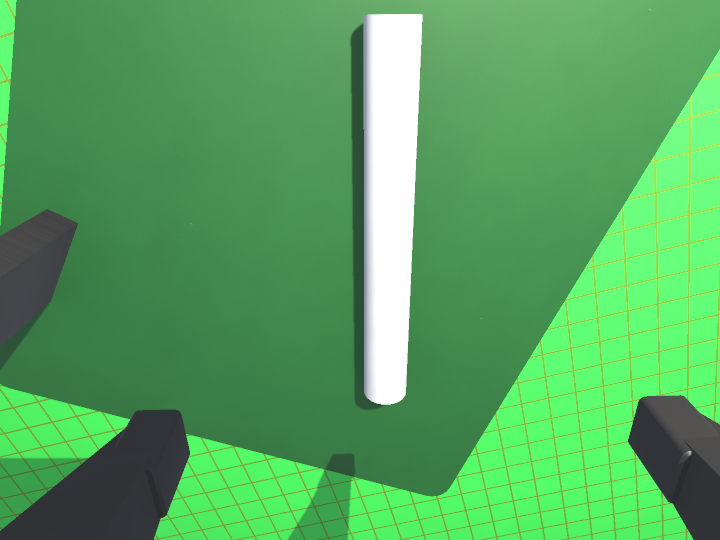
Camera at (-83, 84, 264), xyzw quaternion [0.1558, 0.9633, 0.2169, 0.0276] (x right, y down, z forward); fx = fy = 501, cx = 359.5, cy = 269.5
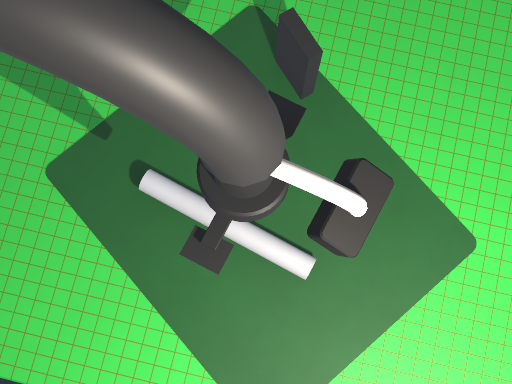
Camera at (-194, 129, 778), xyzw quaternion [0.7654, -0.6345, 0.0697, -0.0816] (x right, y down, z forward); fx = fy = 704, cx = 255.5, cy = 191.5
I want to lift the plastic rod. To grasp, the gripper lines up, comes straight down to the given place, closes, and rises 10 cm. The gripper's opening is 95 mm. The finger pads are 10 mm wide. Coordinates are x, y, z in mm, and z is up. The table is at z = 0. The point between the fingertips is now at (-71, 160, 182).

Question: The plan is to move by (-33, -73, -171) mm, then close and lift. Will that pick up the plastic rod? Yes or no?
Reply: Yes

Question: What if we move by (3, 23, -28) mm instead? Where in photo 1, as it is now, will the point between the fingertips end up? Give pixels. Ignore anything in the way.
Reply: (410, 417)

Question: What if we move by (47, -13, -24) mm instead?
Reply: (209, 371)

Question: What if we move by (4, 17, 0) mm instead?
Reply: (414, 483)
